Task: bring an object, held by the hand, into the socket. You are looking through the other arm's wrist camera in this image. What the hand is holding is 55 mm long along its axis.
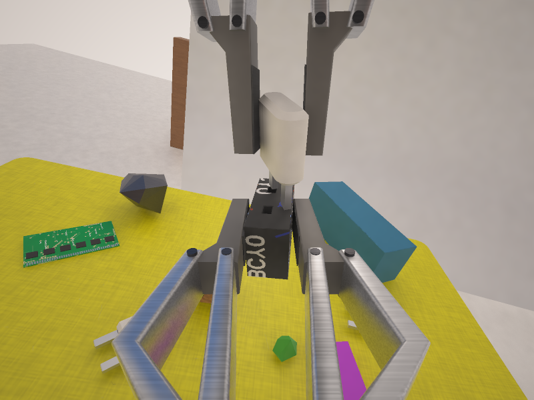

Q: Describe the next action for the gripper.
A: Swing the object's tail end 3 deg farther from the camera, pivoting on its tip. Roll it 24 deg clockwise, as seen from its tail end. Move the object 5.6 mm left and 1.5 mm closer to the camera. Then guide it straight in.
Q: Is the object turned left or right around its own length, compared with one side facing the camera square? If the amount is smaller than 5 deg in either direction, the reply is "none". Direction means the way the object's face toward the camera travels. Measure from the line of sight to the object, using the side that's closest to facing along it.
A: Right
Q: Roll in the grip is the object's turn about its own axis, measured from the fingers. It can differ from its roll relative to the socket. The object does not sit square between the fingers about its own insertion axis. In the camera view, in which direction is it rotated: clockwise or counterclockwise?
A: Counterclockwise
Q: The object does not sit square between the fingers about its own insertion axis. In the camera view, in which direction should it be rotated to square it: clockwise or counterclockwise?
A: Clockwise
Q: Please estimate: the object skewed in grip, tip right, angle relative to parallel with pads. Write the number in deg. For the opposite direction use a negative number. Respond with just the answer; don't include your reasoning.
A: -2
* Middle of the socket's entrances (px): (269, 199)
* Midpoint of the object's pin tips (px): (279, 196)
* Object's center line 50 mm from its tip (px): (281, 111)
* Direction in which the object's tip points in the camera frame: [0.00, 0.81, 0.58]
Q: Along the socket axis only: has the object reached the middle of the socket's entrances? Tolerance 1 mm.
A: Yes
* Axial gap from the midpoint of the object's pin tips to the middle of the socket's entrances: 0.8 mm
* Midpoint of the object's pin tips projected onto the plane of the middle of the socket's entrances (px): (279, 197)
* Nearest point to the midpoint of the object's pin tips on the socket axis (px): (269, 197)
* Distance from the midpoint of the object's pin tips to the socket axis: 5.8 mm
